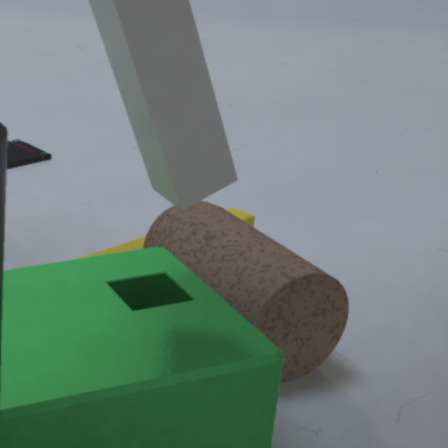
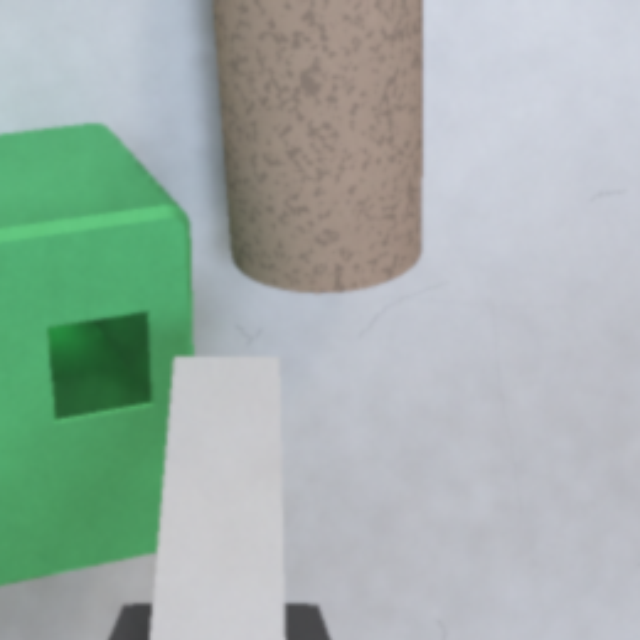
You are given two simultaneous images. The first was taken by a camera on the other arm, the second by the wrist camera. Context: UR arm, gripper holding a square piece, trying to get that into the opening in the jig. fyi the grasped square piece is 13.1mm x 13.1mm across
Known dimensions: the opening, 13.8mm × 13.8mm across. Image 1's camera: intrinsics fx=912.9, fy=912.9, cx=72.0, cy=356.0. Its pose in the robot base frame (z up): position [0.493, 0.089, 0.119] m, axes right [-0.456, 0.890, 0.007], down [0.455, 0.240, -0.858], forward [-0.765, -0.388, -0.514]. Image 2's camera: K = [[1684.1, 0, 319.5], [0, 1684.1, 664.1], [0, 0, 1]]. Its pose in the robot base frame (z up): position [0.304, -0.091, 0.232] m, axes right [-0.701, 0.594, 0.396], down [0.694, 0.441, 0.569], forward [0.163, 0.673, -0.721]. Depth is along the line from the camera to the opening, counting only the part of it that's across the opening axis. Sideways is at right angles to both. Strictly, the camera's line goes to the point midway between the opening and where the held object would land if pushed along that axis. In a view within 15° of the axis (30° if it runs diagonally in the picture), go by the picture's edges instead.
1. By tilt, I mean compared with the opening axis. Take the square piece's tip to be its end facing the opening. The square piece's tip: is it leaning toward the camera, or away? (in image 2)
away

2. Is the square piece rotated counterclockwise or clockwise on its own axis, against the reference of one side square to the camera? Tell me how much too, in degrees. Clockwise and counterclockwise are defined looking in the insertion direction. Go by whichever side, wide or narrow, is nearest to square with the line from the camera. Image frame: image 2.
counterclockwise, 2°

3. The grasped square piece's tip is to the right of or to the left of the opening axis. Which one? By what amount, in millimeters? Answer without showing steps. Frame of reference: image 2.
right, 11 mm

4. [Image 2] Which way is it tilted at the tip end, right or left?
right

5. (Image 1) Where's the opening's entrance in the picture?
[149, 290]

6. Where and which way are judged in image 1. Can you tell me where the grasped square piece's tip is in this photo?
[194, 184]

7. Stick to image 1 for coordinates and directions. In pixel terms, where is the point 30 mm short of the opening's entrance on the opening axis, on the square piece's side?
[157, 150]

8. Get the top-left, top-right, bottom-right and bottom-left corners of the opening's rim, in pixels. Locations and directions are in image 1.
[106, 281], [165, 272], [194, 299], [133, 310]

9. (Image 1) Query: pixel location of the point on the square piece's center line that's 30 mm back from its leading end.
[152, 46]

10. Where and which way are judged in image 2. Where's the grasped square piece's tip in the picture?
[227, 403]

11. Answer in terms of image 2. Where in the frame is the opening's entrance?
[101, 367]

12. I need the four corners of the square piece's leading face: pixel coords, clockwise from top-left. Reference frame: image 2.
[174, 356], [279, 356], [279, 448], [177, 447]

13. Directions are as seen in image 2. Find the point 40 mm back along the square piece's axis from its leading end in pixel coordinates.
[222, 584]

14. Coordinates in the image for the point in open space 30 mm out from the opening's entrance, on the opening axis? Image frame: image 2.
[176, 475]

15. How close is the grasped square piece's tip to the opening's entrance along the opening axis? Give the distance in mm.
21 mm

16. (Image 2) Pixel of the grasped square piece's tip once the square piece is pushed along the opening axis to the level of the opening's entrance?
[173, 333]

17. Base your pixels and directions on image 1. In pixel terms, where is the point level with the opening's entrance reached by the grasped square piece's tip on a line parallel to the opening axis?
[187, 276]

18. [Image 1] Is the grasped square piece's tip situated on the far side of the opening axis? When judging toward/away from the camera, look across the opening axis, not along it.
yes
